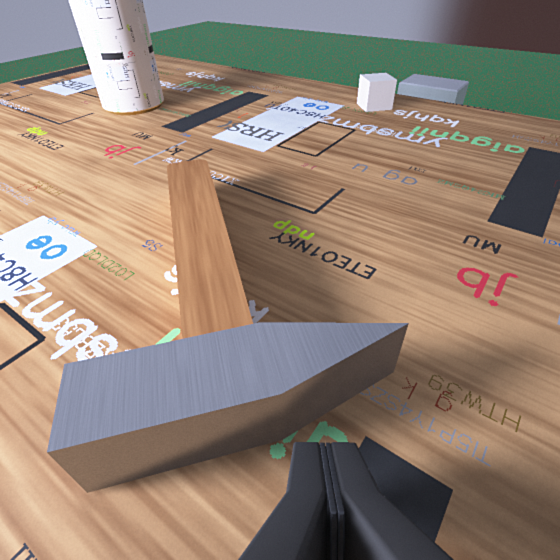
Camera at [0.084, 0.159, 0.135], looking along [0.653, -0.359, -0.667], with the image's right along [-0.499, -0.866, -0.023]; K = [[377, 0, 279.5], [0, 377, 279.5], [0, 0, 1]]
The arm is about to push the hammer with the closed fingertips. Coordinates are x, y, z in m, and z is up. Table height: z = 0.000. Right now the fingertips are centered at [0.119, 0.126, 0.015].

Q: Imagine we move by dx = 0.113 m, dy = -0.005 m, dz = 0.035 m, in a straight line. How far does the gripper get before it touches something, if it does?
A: About 0.013 m

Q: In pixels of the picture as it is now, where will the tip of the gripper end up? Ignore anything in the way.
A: [191, 202]

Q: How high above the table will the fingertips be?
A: 0.050 m

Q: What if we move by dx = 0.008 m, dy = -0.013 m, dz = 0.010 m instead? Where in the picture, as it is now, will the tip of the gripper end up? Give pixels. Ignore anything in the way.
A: [348, 413]

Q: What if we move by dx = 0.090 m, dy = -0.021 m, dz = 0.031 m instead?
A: [246, 223]

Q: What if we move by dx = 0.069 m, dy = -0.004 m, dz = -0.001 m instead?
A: [238, 323]
